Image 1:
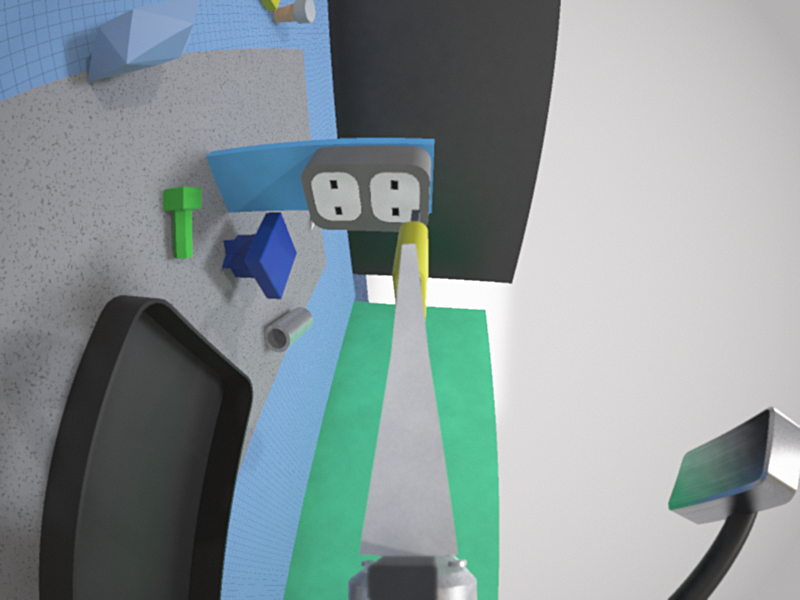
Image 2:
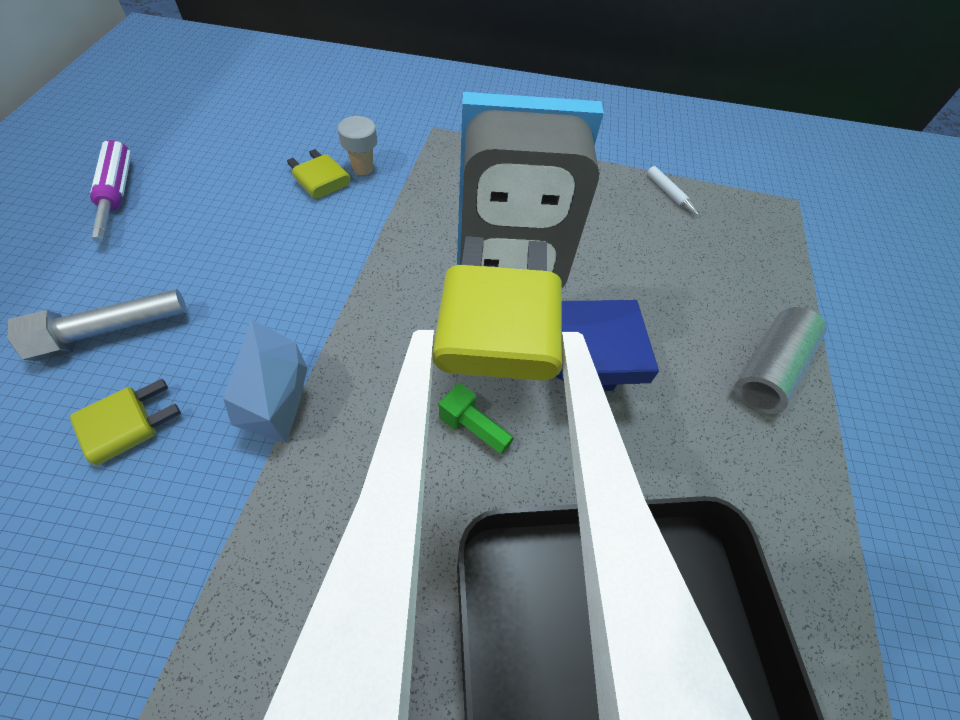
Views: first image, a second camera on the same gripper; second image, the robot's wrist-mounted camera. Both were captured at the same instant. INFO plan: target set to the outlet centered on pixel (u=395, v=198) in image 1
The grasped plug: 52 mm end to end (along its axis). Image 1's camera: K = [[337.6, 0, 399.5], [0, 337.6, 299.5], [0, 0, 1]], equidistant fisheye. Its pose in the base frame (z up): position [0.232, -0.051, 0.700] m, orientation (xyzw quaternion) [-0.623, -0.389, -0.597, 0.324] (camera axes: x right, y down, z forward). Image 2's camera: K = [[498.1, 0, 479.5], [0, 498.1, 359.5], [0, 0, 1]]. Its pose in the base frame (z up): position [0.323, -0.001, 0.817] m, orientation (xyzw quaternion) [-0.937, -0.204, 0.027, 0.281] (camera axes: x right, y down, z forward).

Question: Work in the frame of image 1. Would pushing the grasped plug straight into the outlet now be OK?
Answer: Not yet. Tilt the grasped plug's rear end 4° away from the viewer, pivoting on its tip. Turn it 3° clockwise, as seen from its rear end. Move the grasped plug 15.5 mm to the left and 12.7 mm away from the viewer. Then push it straight in.
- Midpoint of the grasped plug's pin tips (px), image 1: [416, 230]
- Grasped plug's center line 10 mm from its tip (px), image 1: [415, 242]
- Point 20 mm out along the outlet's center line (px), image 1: [391, 217]
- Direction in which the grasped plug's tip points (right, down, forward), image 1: [0.10, -0.74, 0.67]
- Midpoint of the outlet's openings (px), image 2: [524, 198]
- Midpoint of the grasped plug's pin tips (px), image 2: [506, 242]
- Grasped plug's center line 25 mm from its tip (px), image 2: [501, 297]
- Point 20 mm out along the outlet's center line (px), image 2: [526, 231]
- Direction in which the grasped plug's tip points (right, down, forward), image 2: [0.08, -0.84, 0.54]
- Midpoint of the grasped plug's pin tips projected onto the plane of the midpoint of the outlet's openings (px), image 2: [504, 162]
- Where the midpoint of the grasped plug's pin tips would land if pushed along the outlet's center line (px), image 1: [420, 186]
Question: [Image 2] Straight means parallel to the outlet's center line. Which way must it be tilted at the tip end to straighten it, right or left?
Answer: left
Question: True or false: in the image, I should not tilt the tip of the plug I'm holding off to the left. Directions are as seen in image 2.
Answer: False
